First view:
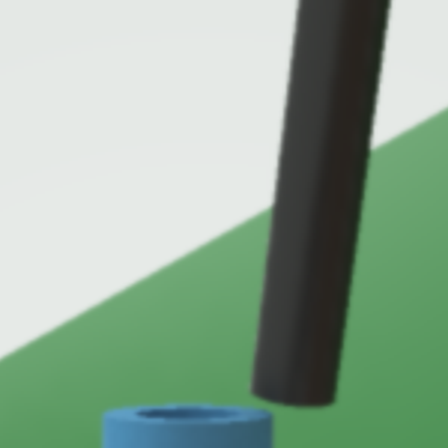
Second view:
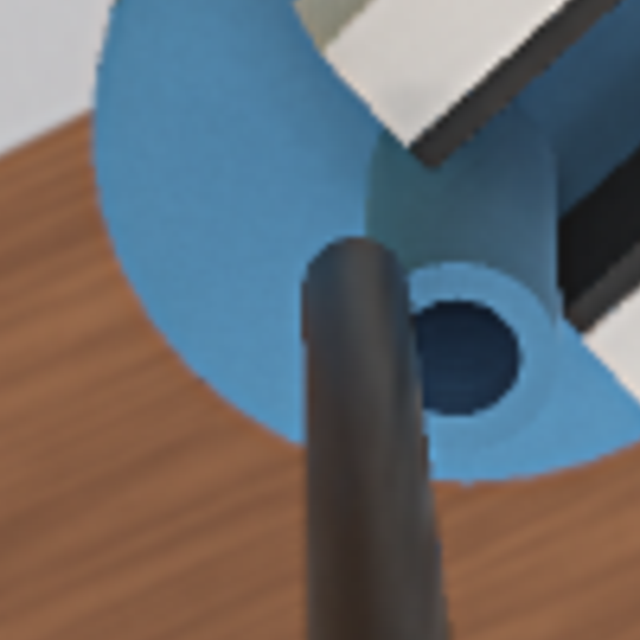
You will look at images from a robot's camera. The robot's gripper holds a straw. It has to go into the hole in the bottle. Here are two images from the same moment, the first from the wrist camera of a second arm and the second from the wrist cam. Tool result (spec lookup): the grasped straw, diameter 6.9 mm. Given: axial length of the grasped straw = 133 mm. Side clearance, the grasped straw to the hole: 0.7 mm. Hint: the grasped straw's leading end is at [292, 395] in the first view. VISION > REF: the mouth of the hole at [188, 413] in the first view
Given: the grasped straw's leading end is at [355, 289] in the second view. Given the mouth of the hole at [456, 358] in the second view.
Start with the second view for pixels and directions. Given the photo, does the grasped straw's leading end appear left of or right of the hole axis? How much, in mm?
Left, 6.8 mm
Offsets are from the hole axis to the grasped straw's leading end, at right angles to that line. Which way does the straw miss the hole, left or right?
left
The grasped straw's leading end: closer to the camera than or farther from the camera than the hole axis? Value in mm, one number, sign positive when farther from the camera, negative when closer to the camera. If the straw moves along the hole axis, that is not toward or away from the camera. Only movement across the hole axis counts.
-5.0
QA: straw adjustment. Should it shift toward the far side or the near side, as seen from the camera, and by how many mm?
Far side, 5.0 mm
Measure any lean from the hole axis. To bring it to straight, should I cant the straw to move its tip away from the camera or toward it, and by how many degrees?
Tip toward the camera, 11°
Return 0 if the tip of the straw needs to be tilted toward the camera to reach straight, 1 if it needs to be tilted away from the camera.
0
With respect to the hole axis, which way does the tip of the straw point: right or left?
Left
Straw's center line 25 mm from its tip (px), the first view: [335, 71]
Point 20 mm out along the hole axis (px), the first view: [187, 152]
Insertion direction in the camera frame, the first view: [0.00, 0.98, 0.22]
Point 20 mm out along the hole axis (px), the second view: [452, 494]
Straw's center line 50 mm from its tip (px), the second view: [369, 495]
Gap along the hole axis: 1.3 mm
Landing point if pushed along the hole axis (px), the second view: [356, 281]
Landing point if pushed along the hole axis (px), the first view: [292, 411]
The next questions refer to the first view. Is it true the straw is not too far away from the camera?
No
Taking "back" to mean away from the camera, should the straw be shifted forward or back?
forward
